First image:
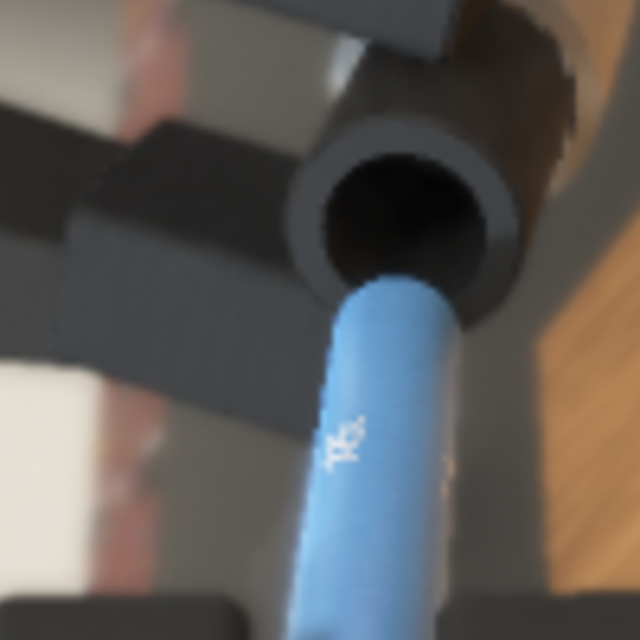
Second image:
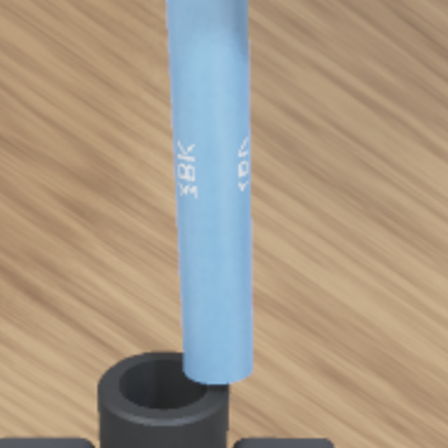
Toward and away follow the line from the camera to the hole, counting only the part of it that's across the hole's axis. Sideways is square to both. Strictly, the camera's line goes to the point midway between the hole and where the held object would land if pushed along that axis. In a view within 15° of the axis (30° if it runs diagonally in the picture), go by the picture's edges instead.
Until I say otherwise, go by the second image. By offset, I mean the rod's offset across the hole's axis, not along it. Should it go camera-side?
Yes.
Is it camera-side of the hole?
No.
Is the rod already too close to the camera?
No
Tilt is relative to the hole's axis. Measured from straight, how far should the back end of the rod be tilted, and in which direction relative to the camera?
6°, toward the camera
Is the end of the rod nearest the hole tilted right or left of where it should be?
right
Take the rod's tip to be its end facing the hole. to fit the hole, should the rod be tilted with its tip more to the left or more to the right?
left
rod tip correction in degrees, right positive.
-3
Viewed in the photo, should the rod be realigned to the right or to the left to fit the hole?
Left
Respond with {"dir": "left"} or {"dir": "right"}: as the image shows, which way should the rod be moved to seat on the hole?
{"dir": "left"}
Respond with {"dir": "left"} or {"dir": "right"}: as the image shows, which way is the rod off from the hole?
{"dir": "right"}
